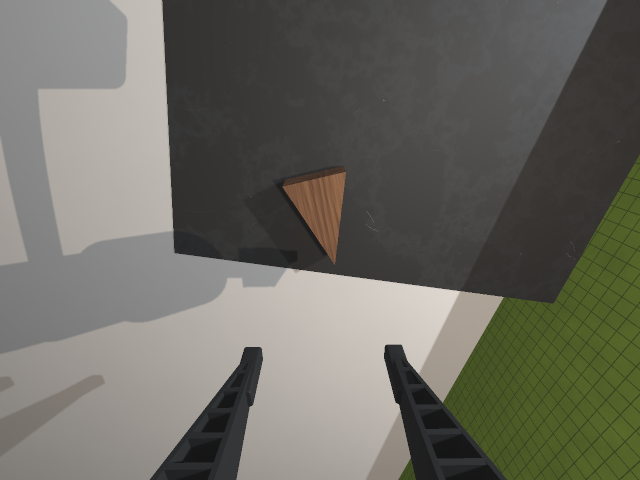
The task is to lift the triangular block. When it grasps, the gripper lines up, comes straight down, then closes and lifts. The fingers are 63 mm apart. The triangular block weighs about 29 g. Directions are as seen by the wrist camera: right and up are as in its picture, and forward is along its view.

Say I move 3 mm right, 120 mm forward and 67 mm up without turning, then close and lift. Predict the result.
It's held firmly, and lifts cleanly.

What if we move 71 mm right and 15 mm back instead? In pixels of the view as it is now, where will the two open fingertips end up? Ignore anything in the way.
(407, 365) and (542, 363)

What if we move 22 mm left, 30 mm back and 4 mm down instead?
(195, 388) and (346, 386)

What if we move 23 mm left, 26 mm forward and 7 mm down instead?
(233, 348) and (337, 346)

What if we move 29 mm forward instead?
(271, 335) and (374, 333)
